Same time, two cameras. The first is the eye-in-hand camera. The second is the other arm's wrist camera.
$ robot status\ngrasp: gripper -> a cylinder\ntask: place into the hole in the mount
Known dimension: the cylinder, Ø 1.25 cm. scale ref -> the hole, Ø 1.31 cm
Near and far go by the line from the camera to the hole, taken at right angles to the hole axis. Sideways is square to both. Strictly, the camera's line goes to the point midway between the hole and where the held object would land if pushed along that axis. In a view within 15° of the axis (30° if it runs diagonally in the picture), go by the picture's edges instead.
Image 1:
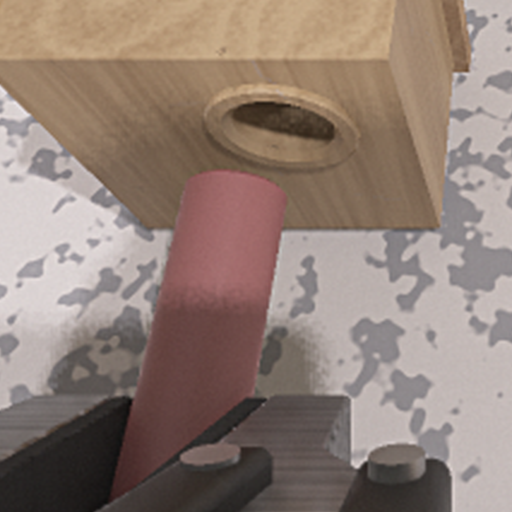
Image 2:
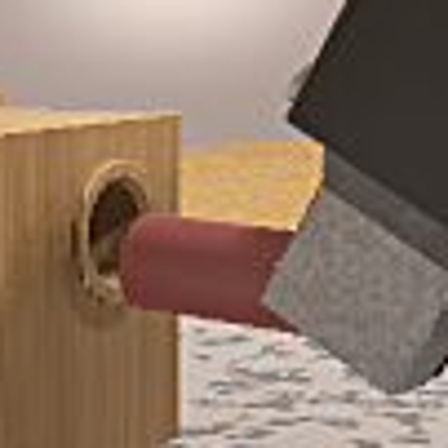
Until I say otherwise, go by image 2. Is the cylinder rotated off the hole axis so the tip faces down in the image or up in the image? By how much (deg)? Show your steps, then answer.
Tip at (141, 260)
10 mm back along its center line: (211, 270)
If it were straight, that would be at (211, 267)
The difference has a component of 2.4 px down in the image
At about 7.94 px/mm, that's 2.4 / 7.94 = 0.3 mm
Its rear end leans asin(0.3 / 10) = 2° that way, so its tip points up in the image
Final answer: 2° up
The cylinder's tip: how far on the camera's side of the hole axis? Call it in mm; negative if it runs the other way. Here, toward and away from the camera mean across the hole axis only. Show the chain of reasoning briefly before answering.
Image 2: tip at (141, 260), hole at (120, 231)
Image 1: tip at (237, 189), hole at (282, 133)
Let g be the gap along the axis, d the offset away from image 2's camera, and s the offset downward in image 2
s ≈ 3.5 mm
In image 2 it looks 3.0 mm out along the axis: 0.84 g + 0.54 d = 3.0
In image 1 it looks -4.0 mm across the axis (right is positive): 0.98 d + 0.21 s = -4.0
Solving: g = 6.7 mm, d = -4.8 mm
Final answer: 4.8
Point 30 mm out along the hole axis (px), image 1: (236, 363)
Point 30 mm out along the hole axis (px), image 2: (332, 251)
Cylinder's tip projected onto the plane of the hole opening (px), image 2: (97, 255)
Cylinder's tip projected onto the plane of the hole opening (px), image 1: (248, 143)
